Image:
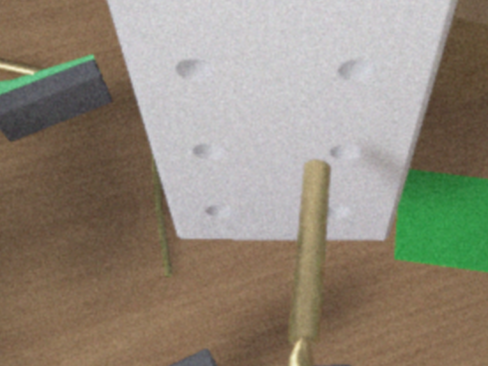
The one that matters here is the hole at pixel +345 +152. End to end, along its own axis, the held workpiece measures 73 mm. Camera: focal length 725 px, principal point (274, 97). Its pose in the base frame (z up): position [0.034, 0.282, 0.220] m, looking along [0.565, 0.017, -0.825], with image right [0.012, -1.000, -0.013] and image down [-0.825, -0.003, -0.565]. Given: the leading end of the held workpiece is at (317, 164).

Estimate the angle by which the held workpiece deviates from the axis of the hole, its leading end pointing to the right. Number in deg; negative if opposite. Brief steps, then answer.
Leading end at (317, 164)
30 mm back along its center line: (304, 326)
If it were straight, that would be at (321, 327)
The difference has a component of 16.8 px to the left
At about 6.18 px/mm, that's 16.8 / 6.18 = 2.7 mm
Its rear end leans asin(2.7 / 30) = 5° that way, so its leading end points to the right
So: +5
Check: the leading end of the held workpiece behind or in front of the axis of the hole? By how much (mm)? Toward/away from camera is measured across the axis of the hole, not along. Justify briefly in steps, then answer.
Leading end at (317, 164), hole at (345, 152)
Gap along the axis ≈ 10.6 mm
Pushed straight in, it lands at (316, 116)
Its miss has a component of 36.6 px toward the viewer
Scale that way ≈ 2.59 px/mm
Offset = 36.6 / 2.59 = 14.1 mm
So: 14.1 mm in front
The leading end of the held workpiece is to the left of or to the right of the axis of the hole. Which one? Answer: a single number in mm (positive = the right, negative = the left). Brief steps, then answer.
Leading end at (317, 164), hole at (345, 152)
Gap along the axis ≈ 10.6 mm
Pushed straight in, it lands at (316, 116)
Its miss has a component of 27.8 px to the left
Scale that way ≈ 4.99 px/mm
Offset = 27.8 / 4.99 = 5.6 mm
So: -5.6
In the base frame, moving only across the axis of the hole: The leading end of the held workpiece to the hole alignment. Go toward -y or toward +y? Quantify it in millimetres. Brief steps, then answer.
Move to the right ≈ 5.6 mm, along [0.00, -1.00, 0.07]
Move away from the viewer ≈ 14.1 mm, along [0.00, -0.07, -1.00]
y: 5.6 × -1.0 + 14.1 × -0.07 = -6.6 mm
So: 6.6 mm -y
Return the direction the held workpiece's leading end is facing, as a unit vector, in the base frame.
[1.00, -0.09, 0.00]
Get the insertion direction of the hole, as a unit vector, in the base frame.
[1.00, 0.00, 0.00]
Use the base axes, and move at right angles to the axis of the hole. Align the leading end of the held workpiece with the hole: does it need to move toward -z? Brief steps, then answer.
Move to the right ≈ 5.6 mm, along [0.00, -1.00, 0.07]
Move away from the viewer ≈ 14.1 mm, along [0.00, -0.07, -1.00]
z: 5.6 × 0.07 + 14.1 × -1.0 = -13.7 mm
So: yes
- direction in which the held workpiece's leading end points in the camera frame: [0.10, -0.82, 0.56]
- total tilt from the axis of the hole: 5°
